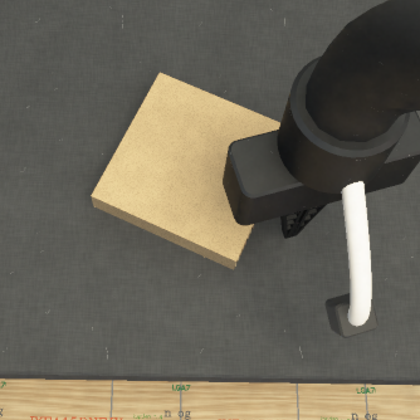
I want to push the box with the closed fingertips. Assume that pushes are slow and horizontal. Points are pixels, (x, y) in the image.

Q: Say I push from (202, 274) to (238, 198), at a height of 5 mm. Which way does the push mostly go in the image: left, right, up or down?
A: up

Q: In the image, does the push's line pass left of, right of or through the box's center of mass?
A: Right of it

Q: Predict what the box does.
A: It slides, and turns counterclockwise by about 30° (seen from above).
